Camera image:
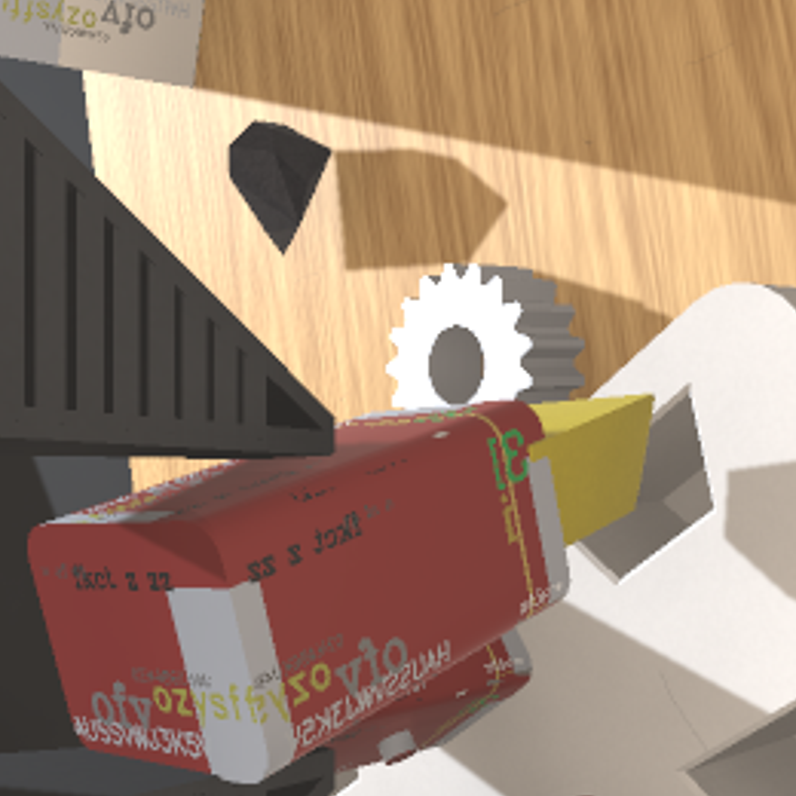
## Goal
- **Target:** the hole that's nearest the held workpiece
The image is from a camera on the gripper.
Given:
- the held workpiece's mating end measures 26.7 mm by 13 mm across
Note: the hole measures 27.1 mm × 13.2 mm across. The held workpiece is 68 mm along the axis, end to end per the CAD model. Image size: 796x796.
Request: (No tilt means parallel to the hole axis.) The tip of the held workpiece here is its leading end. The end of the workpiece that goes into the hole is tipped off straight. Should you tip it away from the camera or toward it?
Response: toward

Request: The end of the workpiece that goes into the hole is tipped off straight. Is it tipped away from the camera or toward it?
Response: away

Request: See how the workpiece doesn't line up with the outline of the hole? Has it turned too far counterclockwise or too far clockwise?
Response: clockwise

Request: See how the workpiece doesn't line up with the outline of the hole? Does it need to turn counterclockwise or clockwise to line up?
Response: counterclockwise

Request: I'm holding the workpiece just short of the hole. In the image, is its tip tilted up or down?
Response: Up

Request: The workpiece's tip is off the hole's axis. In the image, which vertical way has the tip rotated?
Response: Up

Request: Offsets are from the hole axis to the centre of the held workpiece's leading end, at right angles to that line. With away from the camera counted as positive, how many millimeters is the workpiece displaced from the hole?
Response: -1 mm

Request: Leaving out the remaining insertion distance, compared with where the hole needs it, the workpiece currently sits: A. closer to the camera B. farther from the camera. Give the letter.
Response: A

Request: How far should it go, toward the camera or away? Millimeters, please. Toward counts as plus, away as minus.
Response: -1 mm

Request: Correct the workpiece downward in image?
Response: Yes

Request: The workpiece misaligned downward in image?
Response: No

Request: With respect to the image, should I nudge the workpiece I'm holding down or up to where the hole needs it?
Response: down
